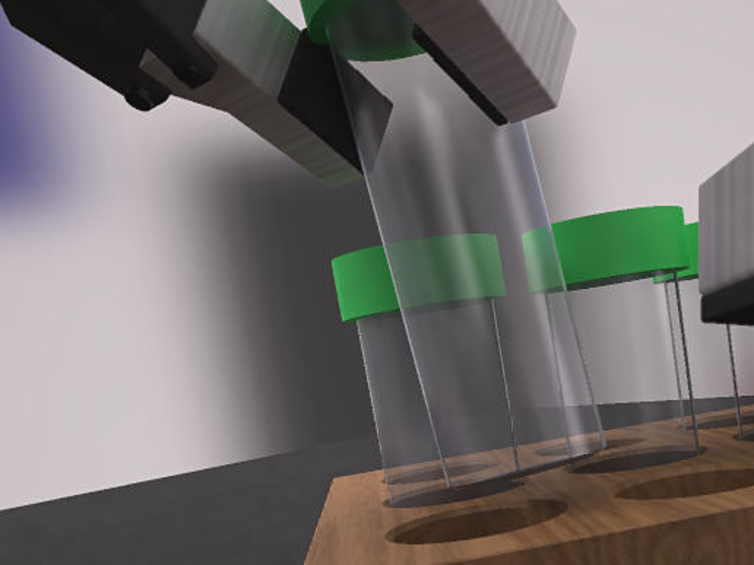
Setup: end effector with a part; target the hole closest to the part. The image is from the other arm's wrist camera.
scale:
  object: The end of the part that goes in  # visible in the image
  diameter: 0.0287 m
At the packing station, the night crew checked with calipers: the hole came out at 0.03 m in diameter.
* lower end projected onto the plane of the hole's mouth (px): (534, 508)
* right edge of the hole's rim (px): (561, 506)
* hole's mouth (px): (476, 520)
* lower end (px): (528, 471)
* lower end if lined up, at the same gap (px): (470, 482)
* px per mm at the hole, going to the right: 5.8

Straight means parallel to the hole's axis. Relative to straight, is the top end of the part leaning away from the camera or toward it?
It leans 5 degrees away from the camera.

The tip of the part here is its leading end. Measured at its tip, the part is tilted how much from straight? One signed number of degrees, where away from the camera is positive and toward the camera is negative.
-5°
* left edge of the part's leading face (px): (457, 489)
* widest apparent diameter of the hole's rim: 172 px
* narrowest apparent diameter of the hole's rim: 30 px
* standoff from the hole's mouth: 6.7 mm
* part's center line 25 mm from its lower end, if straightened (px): (505, 328)

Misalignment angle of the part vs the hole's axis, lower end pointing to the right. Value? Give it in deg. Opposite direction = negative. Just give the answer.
+5

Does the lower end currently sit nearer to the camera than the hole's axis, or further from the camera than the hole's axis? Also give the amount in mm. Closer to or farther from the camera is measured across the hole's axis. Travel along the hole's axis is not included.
2.7 mm further

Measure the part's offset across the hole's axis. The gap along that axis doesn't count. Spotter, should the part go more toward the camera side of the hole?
Yes
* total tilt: 7 degrees
